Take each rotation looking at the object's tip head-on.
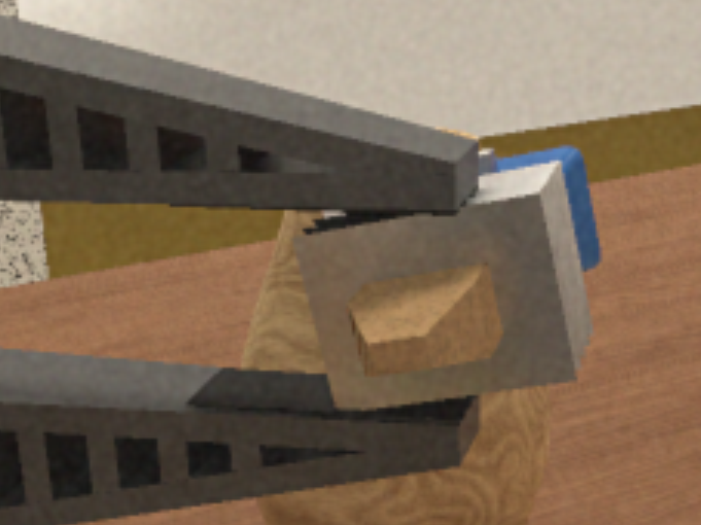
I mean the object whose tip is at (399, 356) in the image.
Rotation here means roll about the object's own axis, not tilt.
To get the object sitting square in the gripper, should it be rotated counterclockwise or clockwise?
clockwise
